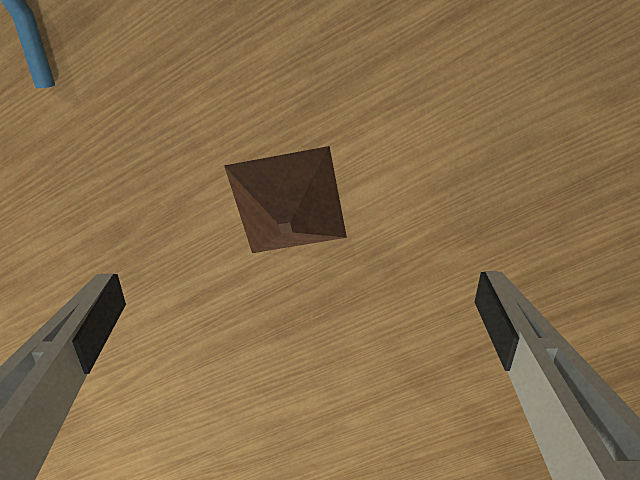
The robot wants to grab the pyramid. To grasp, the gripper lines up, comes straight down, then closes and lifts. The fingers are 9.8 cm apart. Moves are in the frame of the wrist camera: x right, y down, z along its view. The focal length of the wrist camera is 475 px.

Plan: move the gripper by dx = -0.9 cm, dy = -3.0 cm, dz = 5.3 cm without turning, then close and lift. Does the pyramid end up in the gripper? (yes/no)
no
